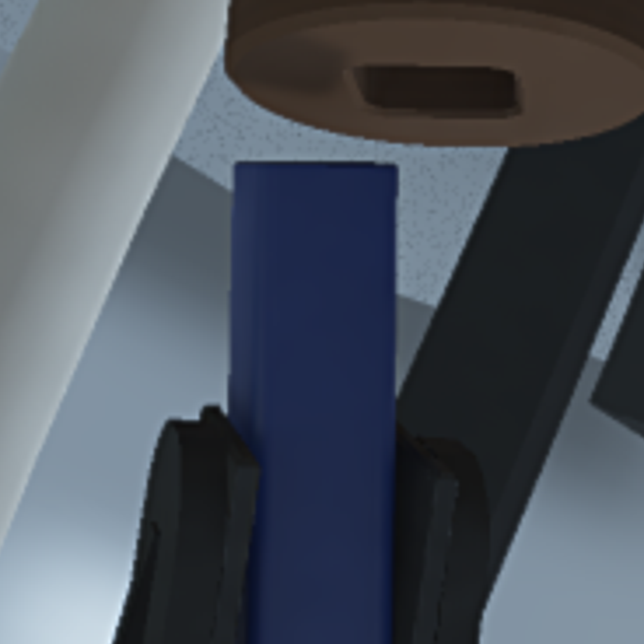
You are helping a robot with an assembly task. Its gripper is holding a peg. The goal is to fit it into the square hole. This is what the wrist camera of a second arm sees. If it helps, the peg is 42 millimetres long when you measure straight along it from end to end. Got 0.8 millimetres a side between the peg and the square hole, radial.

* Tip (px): x=314, y=161
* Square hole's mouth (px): x=435, y=93
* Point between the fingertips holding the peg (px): x=324, y=437
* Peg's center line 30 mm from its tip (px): x=308, y=529
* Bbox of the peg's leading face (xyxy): [228, 160, 404, 162]
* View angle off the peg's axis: 90 degrees
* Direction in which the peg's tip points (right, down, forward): [0.01, -1.00, 0.09]
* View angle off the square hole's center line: 73 degrees
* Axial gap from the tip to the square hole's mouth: 7 mm
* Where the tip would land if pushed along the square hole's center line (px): x=319, y=86
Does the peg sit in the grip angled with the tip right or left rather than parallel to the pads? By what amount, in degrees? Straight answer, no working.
Left, 7 degrees
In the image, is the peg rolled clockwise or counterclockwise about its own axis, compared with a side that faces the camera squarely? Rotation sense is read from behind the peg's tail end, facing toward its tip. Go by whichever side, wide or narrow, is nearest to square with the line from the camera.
Clockwise
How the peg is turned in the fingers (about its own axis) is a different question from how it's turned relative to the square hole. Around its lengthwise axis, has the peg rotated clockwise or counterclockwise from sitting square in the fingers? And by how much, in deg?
Clockwise, 1 degree
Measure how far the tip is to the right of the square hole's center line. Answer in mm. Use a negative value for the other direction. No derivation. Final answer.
-10
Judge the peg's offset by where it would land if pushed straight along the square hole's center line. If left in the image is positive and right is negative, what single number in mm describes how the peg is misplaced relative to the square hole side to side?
+10 mm
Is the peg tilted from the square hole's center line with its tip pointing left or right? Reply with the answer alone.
Left
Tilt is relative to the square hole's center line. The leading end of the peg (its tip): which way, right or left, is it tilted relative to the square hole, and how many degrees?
Left, 3°
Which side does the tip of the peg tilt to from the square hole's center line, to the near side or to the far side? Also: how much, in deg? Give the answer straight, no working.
Near side, 14 degrees
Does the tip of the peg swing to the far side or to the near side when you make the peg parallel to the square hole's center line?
Far side
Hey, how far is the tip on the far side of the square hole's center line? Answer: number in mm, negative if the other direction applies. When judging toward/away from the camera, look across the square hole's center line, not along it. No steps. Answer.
0
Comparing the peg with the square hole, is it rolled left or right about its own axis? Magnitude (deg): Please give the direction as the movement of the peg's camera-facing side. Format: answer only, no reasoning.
Right, 24 degrees
